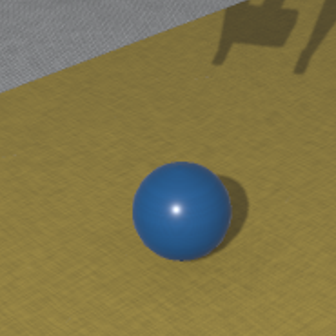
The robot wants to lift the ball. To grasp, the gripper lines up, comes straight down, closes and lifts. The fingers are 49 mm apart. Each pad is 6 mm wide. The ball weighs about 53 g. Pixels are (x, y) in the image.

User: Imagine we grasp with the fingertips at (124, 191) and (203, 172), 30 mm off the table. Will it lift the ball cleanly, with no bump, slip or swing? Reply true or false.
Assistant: false
